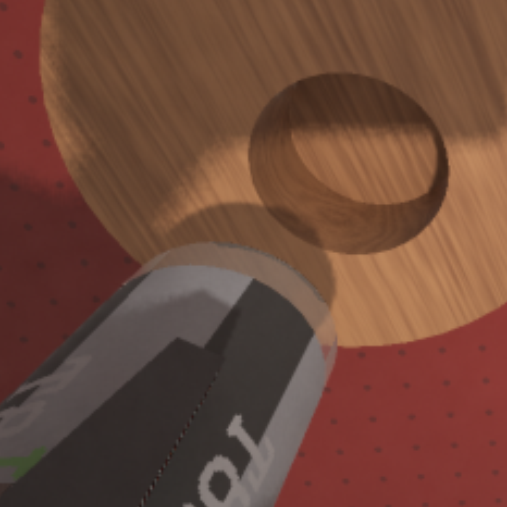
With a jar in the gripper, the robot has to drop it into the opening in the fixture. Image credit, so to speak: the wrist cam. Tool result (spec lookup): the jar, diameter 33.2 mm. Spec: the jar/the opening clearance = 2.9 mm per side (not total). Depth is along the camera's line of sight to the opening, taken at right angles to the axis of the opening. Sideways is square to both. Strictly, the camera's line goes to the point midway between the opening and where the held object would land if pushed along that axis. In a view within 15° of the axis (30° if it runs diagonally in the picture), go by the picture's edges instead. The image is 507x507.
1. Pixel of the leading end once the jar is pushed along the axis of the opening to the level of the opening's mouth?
[303, 227]
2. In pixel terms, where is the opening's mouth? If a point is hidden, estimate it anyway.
[349, 167]
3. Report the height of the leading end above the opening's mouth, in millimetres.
33.3 mm
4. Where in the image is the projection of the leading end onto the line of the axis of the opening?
[290, 255]
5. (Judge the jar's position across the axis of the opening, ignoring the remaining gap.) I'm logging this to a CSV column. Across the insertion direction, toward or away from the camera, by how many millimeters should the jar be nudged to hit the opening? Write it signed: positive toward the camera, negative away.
16.7
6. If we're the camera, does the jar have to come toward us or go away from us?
toward us
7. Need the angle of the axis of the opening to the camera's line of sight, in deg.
28°
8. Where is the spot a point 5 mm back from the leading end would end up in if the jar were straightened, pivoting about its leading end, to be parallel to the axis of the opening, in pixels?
[220, 348]
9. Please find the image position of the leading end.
[234, 328]
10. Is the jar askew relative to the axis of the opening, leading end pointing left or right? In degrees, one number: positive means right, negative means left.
0
